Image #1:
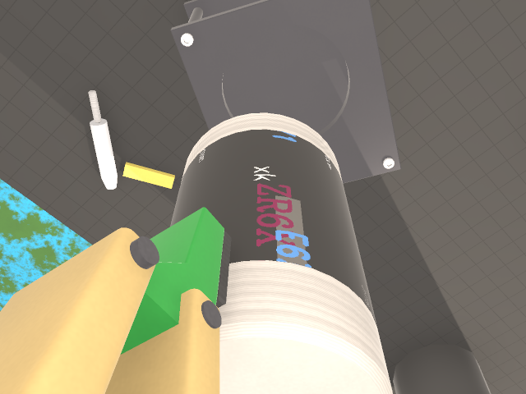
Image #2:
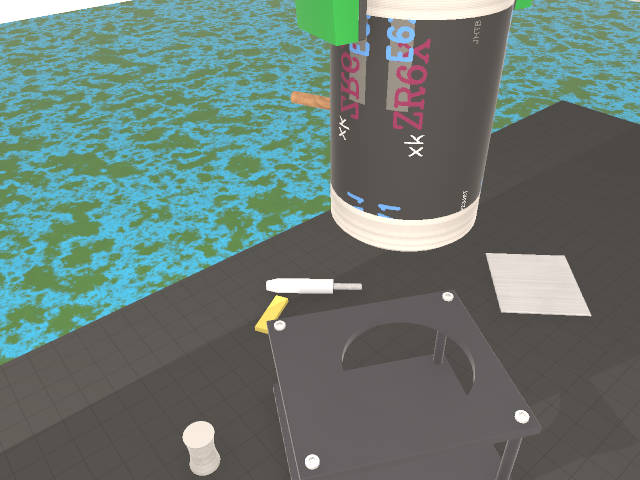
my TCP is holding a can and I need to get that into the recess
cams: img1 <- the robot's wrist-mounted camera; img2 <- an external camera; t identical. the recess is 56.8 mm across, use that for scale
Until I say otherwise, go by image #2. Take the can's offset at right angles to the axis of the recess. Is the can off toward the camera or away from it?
away
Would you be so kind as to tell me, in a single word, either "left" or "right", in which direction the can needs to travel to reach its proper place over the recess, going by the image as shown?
right
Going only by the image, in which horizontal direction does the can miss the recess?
Leftward
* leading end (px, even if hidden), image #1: [261, 182]
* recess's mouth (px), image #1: [285, 88]
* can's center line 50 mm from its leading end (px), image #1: [261, 277]
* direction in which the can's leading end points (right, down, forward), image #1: [0.00, -0.53, 0.85]
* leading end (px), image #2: [401, 211]
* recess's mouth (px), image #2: [407, 361]
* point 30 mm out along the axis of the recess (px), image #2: [413, 310]
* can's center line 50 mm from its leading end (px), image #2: [413, 81]
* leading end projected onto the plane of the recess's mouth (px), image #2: [390, 343]
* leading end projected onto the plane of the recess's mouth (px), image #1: [262, 103]
